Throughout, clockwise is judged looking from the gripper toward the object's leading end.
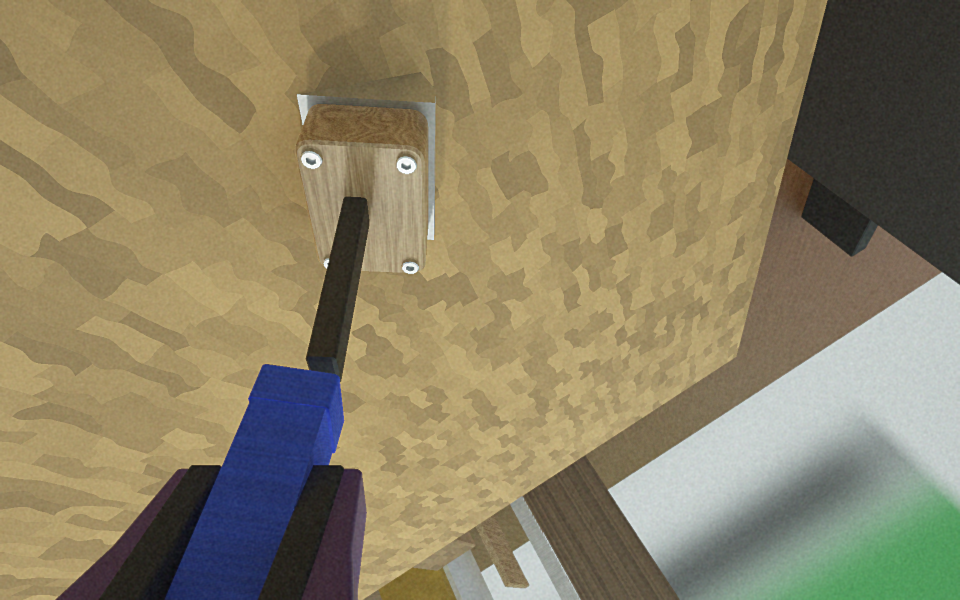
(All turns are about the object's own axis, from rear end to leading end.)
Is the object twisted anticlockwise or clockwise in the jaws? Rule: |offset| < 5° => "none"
Clockwise
